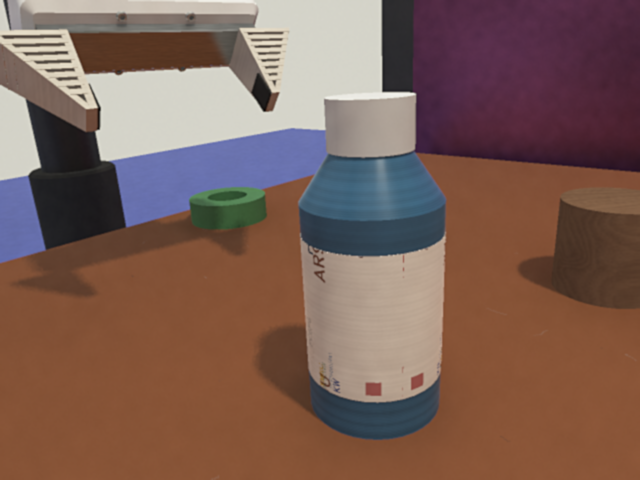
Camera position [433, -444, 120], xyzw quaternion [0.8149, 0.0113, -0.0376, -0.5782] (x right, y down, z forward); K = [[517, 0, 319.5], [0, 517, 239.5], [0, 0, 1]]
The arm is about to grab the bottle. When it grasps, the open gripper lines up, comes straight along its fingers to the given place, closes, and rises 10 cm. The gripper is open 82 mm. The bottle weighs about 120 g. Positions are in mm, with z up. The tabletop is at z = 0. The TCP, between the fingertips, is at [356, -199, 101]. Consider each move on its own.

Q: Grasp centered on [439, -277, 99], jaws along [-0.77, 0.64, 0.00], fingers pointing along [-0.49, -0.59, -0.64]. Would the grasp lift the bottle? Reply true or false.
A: true

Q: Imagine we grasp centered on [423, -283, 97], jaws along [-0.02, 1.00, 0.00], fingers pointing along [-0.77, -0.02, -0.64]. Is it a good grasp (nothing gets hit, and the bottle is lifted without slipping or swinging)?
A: Yes.

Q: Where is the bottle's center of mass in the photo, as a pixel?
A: [372, 281]

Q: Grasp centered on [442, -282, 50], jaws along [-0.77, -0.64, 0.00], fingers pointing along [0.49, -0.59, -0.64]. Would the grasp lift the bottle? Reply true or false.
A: true

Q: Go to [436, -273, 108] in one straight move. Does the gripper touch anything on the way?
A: No.

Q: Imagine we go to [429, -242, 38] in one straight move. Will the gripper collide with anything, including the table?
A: No.
